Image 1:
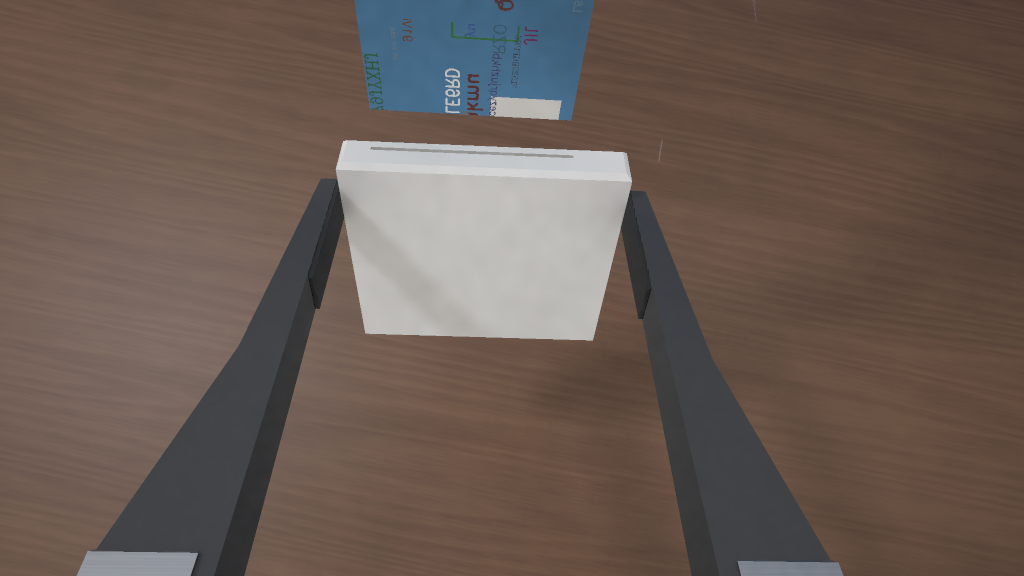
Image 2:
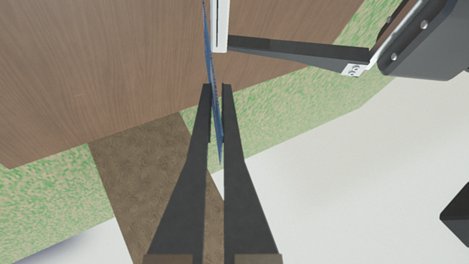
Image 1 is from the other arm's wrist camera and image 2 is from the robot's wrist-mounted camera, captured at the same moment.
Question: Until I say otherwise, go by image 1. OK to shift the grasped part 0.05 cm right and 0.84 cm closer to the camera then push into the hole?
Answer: No. Tilt the grasped part's tail end 8° farther from the camera, pivoting on its tip. Then make that move, and guide it straight in.
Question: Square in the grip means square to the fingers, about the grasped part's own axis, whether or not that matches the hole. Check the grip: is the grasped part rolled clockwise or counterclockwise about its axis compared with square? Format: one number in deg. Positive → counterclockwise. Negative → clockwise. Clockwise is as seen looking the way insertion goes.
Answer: 0
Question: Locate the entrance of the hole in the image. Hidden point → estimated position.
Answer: (472, 152)
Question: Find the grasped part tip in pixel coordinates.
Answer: (471, 114)
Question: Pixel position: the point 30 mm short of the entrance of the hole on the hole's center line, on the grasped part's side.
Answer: (474, 49)
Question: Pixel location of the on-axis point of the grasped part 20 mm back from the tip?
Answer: (472, 52)
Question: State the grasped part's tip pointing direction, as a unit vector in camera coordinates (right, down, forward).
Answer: [-0.07, 0.54, 0.84]
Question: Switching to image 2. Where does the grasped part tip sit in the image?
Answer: (204, 30)
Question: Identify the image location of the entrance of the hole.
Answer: (217, 22)
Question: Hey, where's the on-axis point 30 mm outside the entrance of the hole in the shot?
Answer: (216, 60)
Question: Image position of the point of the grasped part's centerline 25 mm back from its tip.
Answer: (208, 61)
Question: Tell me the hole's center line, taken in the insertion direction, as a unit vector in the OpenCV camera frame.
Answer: [0.00, -0.94, 0.35]
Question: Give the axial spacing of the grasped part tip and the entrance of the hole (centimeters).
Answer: 0.62
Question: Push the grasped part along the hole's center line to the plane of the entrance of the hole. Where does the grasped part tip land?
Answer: (204, 22)
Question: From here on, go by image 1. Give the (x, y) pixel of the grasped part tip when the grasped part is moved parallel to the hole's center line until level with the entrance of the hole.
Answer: (471, 133)
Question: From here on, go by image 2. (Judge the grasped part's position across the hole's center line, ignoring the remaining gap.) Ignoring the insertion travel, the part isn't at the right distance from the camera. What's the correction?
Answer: Bring it closer to the camera.
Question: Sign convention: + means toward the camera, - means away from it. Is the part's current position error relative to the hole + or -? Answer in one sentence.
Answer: The error is -.
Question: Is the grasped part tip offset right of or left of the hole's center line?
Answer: left
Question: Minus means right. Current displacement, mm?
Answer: 8.4 mm
